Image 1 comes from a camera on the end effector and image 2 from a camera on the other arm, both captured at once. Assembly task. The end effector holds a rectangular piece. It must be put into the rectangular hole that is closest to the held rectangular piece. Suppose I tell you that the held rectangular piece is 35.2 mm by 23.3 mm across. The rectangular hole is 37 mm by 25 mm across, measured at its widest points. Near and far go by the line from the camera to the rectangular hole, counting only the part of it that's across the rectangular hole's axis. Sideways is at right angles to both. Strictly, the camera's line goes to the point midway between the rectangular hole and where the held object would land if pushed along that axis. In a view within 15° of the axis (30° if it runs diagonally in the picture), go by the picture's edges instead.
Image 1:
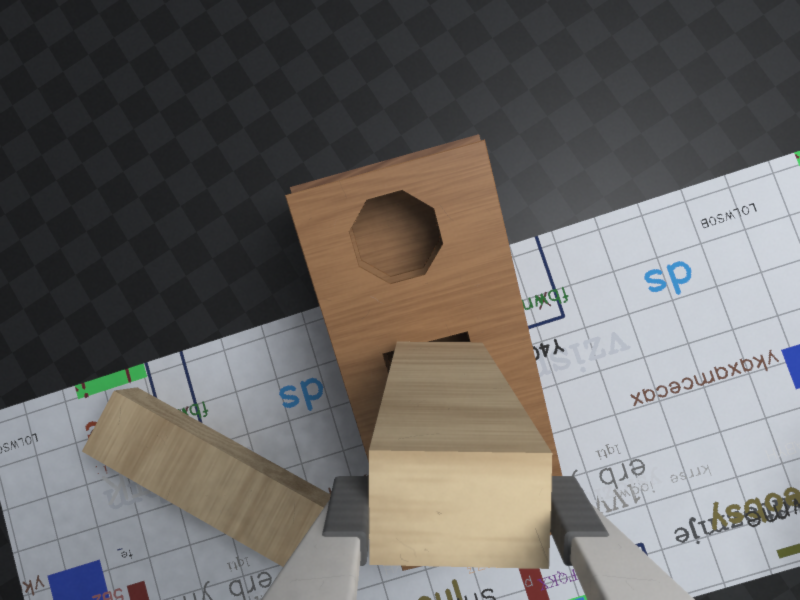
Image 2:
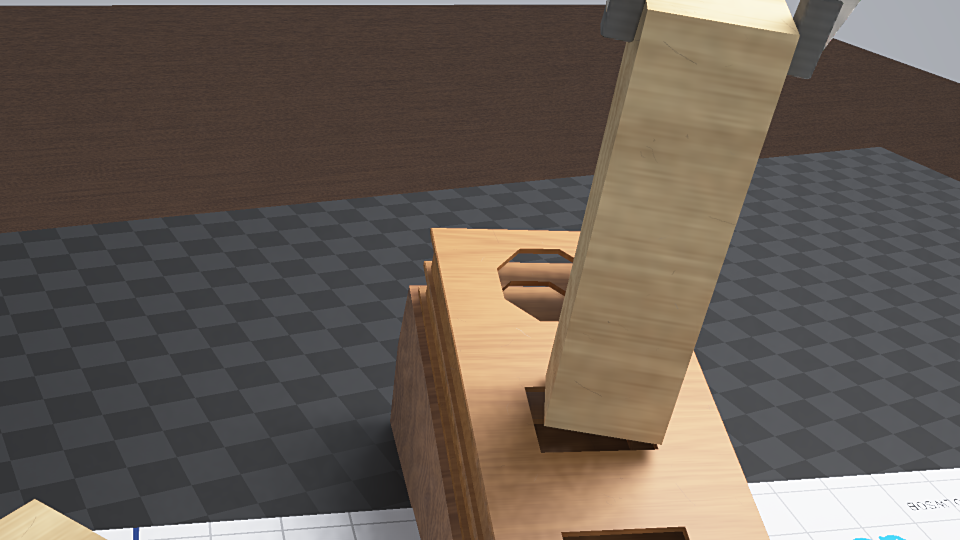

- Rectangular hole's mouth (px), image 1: (432, 369)
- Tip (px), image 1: (439, 369)
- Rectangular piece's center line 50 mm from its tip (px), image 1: (443, 401)
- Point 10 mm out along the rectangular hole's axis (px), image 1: (433, 378)
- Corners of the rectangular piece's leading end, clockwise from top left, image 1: (397, 341), (482, 342), (481, 397), (396, 396)
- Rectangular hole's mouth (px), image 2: (590, 417)
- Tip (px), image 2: (602, 409)
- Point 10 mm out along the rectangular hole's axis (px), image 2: (598, 396)
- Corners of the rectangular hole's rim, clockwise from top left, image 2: (524, 386), (636, 385), (658, 449), (540, 452)
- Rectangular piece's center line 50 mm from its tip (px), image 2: (640, 275)
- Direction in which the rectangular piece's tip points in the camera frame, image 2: [-0.15, 0.81, 0.57]
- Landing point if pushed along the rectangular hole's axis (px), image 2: (599, 416)
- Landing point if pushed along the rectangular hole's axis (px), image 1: (438, 366)
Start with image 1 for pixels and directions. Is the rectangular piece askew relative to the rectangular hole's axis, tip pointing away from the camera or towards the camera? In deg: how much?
Away, 8 degrees
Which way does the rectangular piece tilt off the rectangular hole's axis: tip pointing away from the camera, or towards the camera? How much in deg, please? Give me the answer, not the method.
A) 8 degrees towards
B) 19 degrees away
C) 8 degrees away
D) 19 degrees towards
C
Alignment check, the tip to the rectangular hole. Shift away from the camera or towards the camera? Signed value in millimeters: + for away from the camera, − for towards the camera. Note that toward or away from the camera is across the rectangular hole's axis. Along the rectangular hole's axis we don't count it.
0.8
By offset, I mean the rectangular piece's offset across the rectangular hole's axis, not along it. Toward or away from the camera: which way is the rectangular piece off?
Toward the camera
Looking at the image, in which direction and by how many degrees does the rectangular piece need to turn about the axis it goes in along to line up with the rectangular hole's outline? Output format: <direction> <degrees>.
counterclockwise 15
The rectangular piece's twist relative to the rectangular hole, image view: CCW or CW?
CW
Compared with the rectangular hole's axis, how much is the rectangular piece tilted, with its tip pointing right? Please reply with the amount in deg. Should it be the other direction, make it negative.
1
